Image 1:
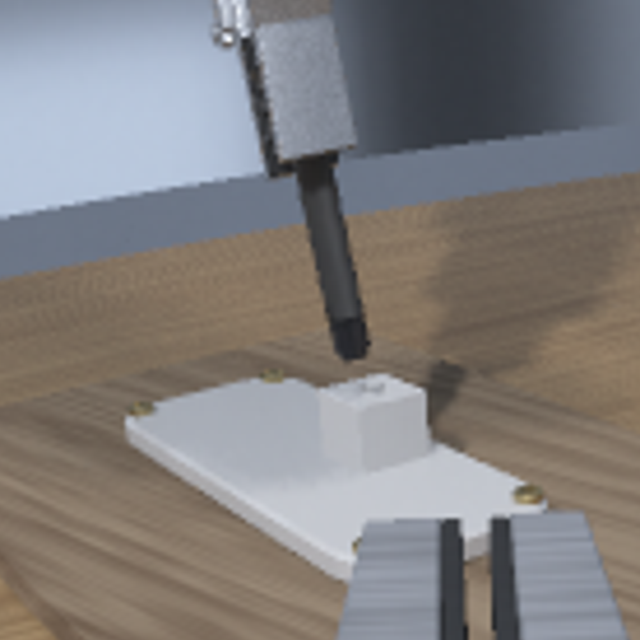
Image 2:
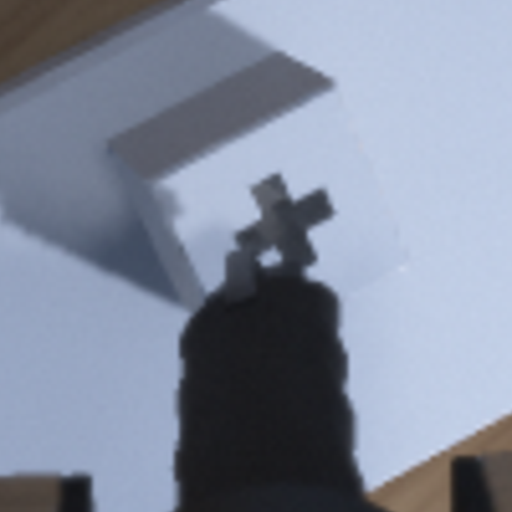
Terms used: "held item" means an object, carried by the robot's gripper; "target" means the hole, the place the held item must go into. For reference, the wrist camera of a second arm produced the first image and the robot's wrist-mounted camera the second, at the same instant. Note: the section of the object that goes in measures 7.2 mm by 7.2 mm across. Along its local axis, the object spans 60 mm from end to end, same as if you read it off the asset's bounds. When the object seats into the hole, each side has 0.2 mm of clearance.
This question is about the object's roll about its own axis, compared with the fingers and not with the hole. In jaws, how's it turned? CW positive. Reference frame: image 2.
-19°
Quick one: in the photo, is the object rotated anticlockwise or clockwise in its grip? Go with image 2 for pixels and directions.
It's rotated anticlockwise in its grip.
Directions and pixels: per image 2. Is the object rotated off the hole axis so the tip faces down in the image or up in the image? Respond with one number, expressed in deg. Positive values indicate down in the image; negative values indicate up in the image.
-7
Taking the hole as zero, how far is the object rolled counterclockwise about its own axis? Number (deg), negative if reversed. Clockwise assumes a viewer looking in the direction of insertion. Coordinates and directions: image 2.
-2
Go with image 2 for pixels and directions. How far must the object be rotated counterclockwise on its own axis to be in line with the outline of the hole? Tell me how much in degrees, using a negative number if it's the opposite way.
2
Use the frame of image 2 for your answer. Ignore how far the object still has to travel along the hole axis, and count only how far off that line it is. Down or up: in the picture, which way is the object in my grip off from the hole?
down
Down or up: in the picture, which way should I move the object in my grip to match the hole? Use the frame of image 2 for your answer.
up
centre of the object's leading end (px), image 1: (355, 360)
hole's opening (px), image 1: (371, 389)
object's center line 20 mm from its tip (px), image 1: (333, 261)
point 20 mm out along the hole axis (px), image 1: (364, 290)
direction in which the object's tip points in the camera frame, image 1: [0.21, 0.97, 0.12]
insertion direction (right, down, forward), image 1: [0.04, 0.93, 0.36]
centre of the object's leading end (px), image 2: (257, 279)
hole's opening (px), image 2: (284, 224)
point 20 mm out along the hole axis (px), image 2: (379, 300)
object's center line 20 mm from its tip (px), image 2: (262, 407)
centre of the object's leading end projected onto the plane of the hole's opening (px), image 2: (236, 260)
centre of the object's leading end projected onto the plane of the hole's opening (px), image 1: (357, 385)
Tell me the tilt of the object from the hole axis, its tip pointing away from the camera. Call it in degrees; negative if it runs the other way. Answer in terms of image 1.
-15
